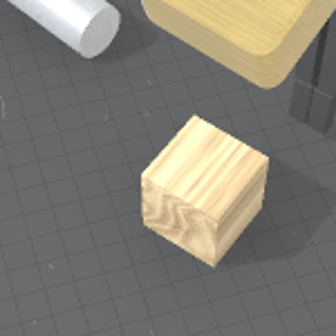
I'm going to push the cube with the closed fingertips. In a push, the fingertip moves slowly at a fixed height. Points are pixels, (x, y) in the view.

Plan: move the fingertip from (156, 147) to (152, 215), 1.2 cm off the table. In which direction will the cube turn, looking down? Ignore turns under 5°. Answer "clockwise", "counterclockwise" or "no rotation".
counterclockwise

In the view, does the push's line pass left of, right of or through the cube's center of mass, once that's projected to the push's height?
Left of it

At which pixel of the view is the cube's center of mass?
(204, 192)

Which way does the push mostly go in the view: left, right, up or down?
down
